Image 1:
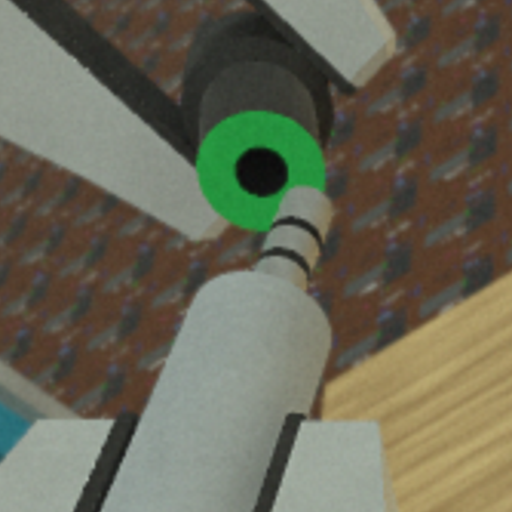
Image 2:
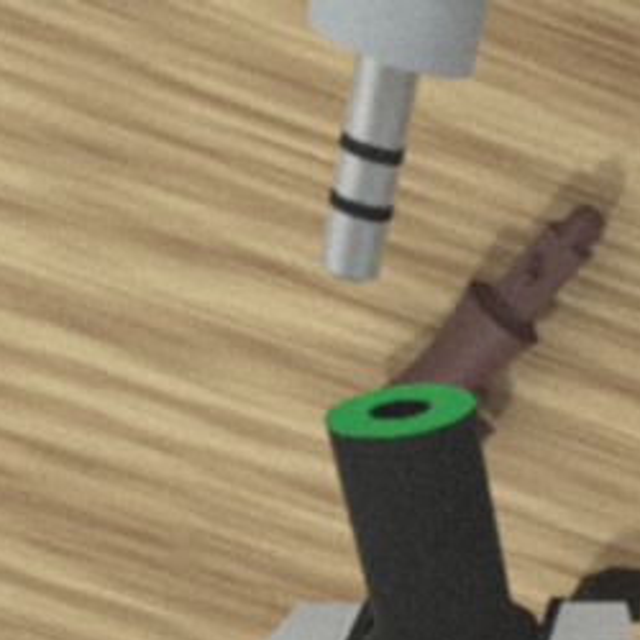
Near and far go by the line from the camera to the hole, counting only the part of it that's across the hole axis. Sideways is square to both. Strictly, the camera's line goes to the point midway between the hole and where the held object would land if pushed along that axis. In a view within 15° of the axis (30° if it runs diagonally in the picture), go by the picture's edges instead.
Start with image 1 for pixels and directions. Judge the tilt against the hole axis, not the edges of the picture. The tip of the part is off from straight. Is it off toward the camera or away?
toward
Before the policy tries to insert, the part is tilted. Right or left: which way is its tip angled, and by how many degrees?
Right, 15 degrees
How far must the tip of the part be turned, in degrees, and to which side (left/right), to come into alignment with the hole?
15 degrees, left
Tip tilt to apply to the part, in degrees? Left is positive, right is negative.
+15°
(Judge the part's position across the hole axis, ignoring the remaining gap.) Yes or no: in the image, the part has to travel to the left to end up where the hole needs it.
Yes
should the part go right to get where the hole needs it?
no
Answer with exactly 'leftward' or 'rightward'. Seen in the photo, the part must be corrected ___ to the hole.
leftward
